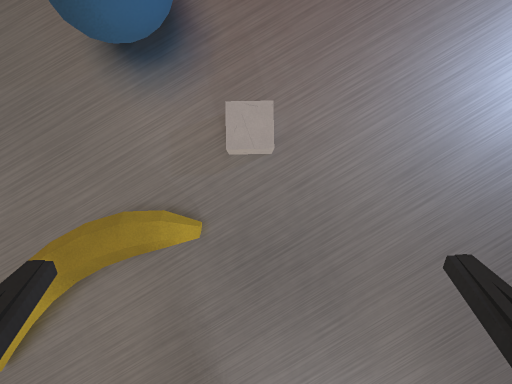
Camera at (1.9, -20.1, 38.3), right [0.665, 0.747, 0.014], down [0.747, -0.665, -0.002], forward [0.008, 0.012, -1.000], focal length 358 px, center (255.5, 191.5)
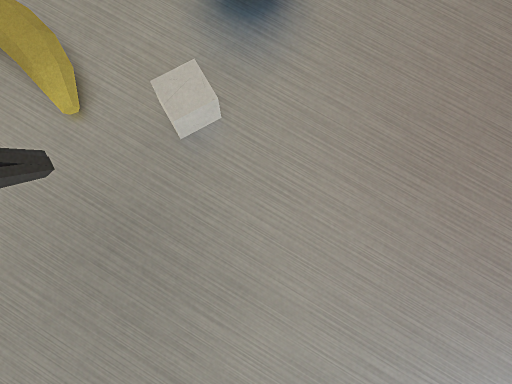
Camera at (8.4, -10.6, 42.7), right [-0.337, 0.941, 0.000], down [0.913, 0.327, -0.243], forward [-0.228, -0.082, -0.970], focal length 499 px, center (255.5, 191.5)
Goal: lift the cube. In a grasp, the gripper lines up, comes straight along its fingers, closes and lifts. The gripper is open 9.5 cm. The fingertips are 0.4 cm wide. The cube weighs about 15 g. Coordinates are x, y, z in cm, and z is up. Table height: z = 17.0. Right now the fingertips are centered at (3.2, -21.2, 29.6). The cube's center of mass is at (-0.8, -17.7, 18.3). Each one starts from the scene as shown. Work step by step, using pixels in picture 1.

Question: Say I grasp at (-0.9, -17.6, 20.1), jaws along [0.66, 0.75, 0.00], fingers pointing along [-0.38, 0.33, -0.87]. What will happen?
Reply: Open fingertips: (156, 120) and (342, 119)
Their height above the table: 3.1 cm
Way in: clear.
Between the pads: nothing. They close 0.6 cm short of it.
Answer: The fingers miss it, and close on air.

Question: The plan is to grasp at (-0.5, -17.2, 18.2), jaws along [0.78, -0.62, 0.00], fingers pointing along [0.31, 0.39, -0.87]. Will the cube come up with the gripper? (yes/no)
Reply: Open fingertips: (254, 43) and (264, 211)
Their height above the table: 1.2 cm
Way in: clear.
The fingers overlap it by 1.7 cm from their tips.
Width at the pads: 2.5 cm
Once gripped, the pads press on it head-on.
Weight: about 15 g
Center of mass: (249, 129)
The pads can hold that.
Answer: yes

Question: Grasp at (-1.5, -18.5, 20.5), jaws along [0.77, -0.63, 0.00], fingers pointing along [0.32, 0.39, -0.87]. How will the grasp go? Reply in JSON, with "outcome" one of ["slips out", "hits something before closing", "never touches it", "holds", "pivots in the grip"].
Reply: Open fingertips: (223, 25) and (231, 216)
Their height above the table: 3.5 cm
Way in: clear.
Between the pads: nothing. They close 1.0 cm short of it.
Answer: {"outcome": "never touches it"}

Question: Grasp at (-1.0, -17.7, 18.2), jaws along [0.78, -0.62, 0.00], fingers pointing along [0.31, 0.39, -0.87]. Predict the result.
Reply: Open fingertips: (242, 42) and (252, 210)
Their height above the table: 1.2 cm
Way in: clear.
The fingers overlap it by 1.7 cm from their tips.
Width at the pads: 2.5 cm
Once gripped, the pads press on it head-on.
Weight: about 15 g
Center of mass: (249, 129)
The pads can hold that.
Answer: It's held firmly, and lifts cleanly.

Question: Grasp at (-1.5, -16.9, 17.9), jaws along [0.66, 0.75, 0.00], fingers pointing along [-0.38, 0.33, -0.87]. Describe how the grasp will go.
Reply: Open fingertips: (168, 112) and (334, 111)
Their height above the table: 0.9 cm
Way in: clear.
The fingers overlap it by 2.1 cm from their tips.
Width at the pads: 2.4 cm
Once gripped, the pads press on it head-on.
Weight: about 15 g
Center of mass: (249, 129)
The pads can hold that.
Answer: It's held firmly, and lifts cleanly.

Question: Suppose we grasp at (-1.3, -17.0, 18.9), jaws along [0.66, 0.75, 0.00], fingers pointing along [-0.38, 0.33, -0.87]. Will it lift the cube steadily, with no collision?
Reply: Open fingertips: (165, 111) and (340, 109)
Their height above the table: 1.9 cm
Way in: clear.
The fingers overlap it by 0.8 cm from their tips.
Width at the pads: 2.5 cm
Once gripped, the pads press on it head-on.
Weight: about 15 g
Center of mass: (249, 129)
The pads can hold that.
Answer: Yes.
